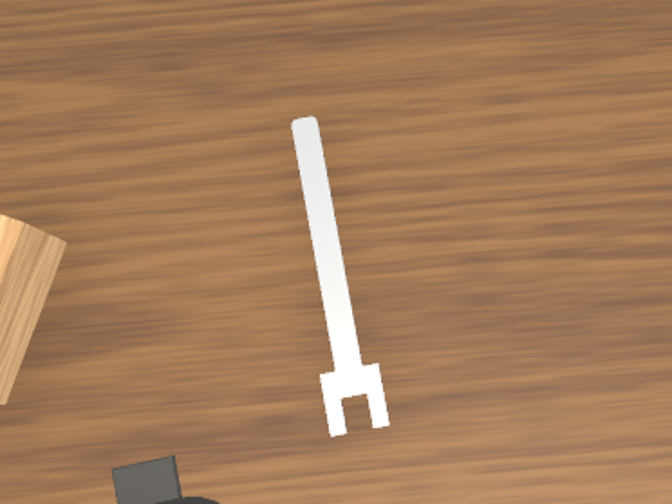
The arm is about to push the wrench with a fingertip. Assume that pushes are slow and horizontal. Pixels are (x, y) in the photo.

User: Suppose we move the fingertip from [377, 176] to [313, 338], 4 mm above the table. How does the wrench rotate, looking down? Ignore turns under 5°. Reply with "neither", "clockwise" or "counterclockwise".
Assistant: neither
